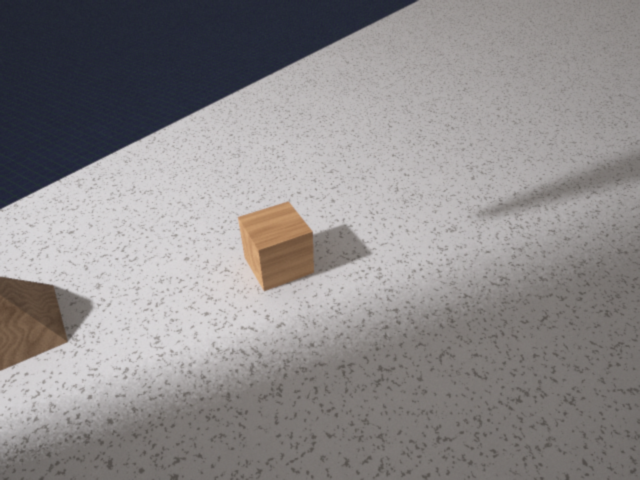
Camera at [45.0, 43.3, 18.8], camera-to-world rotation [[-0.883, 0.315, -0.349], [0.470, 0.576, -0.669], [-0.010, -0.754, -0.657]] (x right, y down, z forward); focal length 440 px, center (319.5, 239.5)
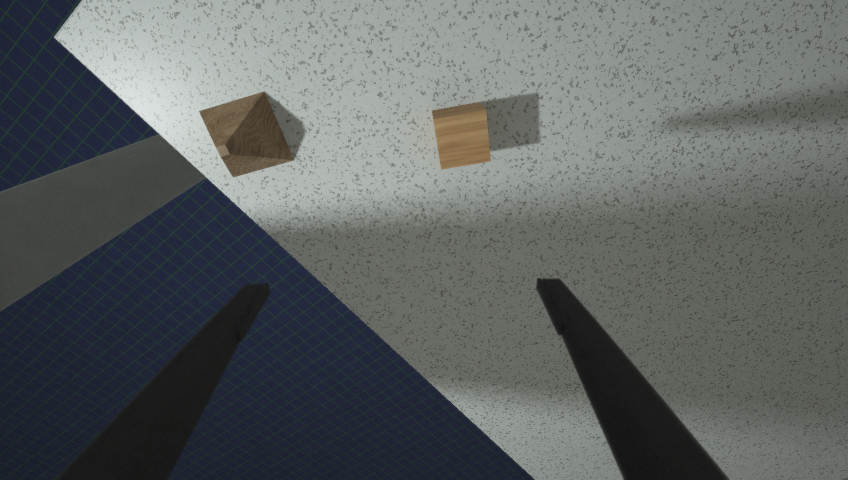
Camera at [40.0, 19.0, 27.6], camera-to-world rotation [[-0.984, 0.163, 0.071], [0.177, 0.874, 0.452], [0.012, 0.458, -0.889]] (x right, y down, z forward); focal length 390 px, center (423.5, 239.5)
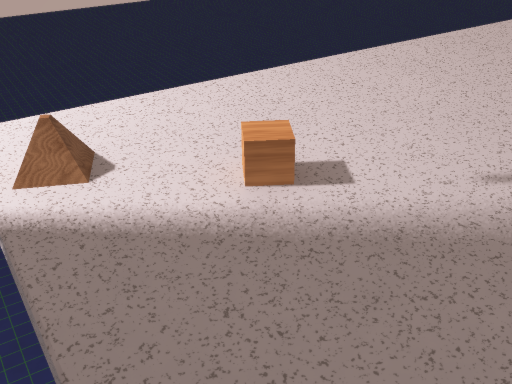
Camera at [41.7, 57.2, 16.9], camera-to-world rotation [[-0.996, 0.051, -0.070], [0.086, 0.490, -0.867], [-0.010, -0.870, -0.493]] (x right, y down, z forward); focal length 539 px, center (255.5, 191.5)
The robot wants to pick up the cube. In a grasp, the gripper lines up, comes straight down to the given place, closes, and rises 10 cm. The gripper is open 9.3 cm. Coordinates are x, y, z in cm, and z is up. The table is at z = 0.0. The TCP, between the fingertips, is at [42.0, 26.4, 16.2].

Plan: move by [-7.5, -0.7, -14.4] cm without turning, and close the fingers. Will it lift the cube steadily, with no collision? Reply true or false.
false

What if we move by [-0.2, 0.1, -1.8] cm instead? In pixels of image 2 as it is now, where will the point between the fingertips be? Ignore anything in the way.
[409, 260]

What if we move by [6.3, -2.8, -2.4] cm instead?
[229, 214]

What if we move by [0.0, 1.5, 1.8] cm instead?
[410, 354]

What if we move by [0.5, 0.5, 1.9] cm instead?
[389, 335]
